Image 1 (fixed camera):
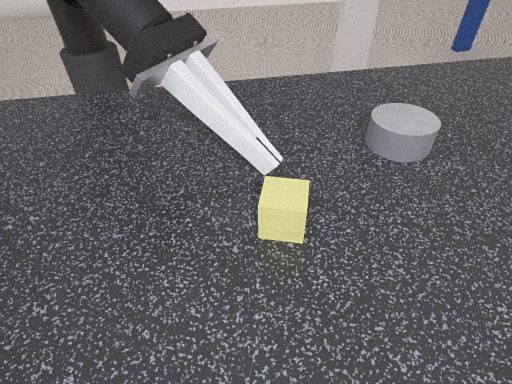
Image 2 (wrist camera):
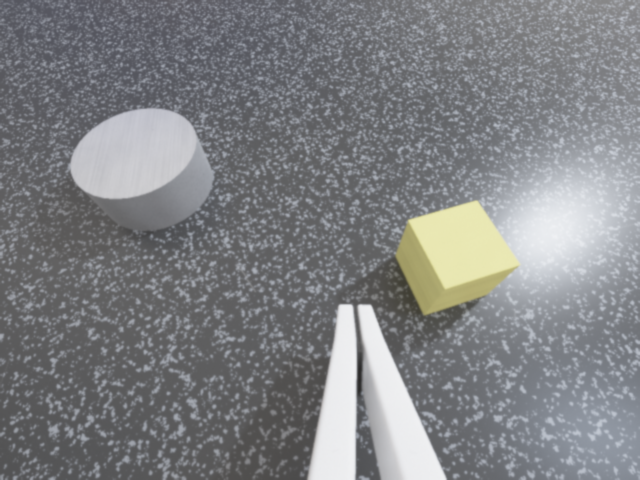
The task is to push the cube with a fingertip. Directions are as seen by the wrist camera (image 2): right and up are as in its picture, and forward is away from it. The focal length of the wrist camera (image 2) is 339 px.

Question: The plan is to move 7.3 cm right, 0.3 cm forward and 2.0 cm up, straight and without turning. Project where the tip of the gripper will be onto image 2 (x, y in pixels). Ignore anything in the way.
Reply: (516, 279)

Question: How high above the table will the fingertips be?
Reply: 2.2 cm

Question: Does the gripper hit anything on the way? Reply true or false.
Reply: true
